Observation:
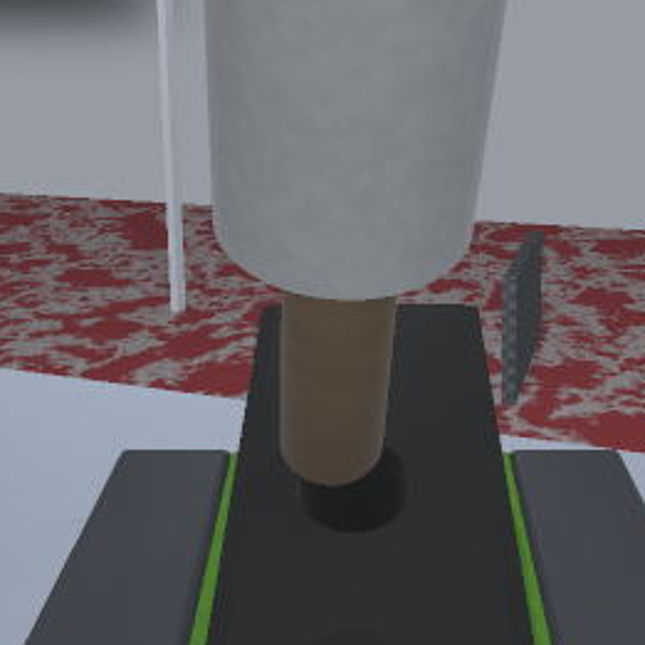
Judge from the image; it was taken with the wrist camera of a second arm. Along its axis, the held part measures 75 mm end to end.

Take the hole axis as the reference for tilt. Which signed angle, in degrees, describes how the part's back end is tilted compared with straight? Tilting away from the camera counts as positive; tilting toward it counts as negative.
-2°
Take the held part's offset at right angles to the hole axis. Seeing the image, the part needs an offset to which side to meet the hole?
The right
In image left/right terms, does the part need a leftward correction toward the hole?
No
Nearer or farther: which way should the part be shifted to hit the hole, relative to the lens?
Nearer
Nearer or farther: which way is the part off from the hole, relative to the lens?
Farther
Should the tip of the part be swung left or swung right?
It should be swung right.
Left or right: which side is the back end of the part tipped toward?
Right
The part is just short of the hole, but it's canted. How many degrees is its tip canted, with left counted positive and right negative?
+3°
